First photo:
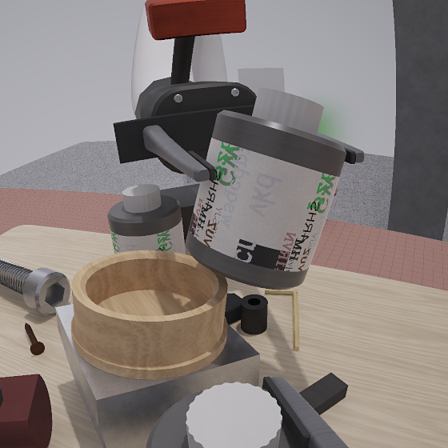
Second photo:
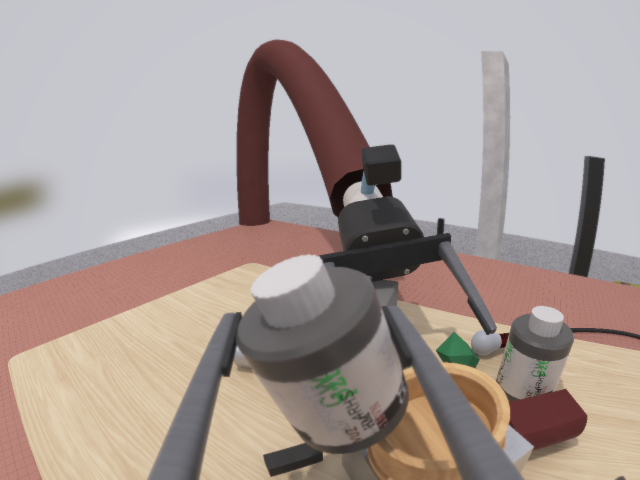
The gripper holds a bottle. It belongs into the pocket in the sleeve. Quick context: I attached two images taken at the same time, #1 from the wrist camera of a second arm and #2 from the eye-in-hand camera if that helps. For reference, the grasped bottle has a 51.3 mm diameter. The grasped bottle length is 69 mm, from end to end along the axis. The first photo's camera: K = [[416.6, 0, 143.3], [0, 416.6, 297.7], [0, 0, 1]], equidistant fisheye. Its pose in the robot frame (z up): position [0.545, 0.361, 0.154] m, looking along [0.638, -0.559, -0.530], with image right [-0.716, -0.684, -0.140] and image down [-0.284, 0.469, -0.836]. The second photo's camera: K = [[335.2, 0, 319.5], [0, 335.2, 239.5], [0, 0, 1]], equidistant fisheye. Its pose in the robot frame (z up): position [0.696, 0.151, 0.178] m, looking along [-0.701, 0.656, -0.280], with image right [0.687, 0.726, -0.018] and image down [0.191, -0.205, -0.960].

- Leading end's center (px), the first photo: x=244, y=262
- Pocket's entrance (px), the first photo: x=149, y=279
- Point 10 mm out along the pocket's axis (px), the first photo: x=149, y=257
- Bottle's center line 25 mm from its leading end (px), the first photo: x=261, y=205
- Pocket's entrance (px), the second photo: x=439, y=409
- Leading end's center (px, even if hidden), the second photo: x=351, y=406
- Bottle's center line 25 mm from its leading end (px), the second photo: x=331, y=368
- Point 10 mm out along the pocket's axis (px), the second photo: x=440, y=394
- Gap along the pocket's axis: 0.0089 m
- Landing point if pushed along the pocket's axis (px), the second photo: x=353, y=418
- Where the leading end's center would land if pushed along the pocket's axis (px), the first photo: x=242, y=282
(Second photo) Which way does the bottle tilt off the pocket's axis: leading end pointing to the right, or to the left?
Right
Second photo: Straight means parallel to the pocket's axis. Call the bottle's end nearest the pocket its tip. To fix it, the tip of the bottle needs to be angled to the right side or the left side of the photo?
It needs to be angled to the left side.
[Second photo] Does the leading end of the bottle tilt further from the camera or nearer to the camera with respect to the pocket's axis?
Further
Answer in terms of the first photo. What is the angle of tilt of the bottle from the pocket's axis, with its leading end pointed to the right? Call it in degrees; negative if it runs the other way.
-11.2
